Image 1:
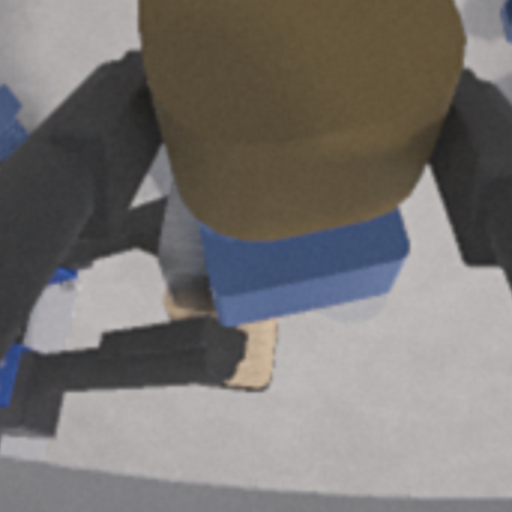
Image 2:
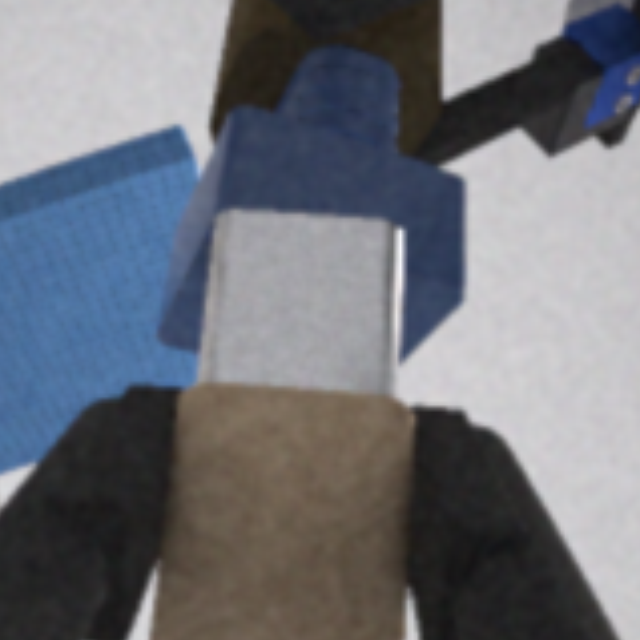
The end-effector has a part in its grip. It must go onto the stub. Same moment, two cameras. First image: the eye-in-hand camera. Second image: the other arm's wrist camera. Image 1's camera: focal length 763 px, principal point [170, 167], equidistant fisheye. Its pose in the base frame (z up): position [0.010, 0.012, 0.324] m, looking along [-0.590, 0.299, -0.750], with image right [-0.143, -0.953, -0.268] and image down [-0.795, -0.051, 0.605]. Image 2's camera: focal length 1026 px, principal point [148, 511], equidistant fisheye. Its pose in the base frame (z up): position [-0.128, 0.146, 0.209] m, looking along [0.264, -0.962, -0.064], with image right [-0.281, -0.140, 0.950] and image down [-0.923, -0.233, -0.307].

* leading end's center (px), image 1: [289, 229]
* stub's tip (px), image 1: [217, 224]
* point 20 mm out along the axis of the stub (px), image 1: [210, 169]
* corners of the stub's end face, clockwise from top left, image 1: [173, 172], [277, 182], [265, 281], [154, 268]
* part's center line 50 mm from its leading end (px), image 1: [298, 65]
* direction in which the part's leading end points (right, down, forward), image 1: [0.12, 0.45, 0.88]
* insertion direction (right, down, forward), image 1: [0.11, 0.49, 0.86]
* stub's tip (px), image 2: [305, 267]
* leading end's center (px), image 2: [301, 320]
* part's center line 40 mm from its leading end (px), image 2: [325, 85]
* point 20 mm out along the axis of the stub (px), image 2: [312, 132]
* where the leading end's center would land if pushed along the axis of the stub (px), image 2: [300, 326]
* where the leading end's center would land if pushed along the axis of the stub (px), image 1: [289, 231]
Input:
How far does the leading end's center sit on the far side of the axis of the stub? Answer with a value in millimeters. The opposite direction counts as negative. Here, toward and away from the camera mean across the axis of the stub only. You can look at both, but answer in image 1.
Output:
-1.8
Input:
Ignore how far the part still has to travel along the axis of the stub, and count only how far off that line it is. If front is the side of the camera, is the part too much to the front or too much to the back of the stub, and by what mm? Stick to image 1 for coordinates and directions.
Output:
Too much to the front, 1.8 mm.
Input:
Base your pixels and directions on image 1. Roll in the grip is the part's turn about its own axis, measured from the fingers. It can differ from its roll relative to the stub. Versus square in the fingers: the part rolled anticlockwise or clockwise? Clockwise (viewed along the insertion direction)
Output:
anticlockwise
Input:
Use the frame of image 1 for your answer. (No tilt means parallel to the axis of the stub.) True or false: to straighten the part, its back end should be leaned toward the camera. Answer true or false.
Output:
false
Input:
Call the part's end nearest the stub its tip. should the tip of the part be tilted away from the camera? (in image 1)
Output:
no
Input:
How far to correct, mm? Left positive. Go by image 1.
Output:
12.7 mm
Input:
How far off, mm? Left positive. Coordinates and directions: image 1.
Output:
-12.7 mm
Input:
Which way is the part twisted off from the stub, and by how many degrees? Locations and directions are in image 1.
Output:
Counterclockwise, 19°
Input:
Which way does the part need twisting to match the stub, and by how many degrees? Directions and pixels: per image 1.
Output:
Clockwise, 19°
